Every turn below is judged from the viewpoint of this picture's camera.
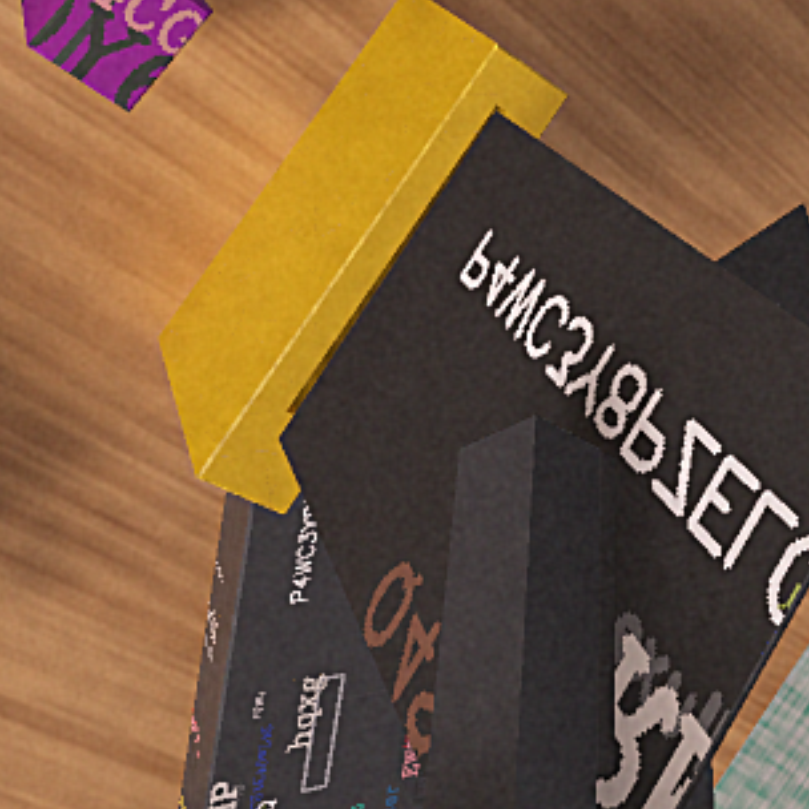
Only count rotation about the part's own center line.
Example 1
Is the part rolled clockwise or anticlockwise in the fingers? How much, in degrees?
0 deg
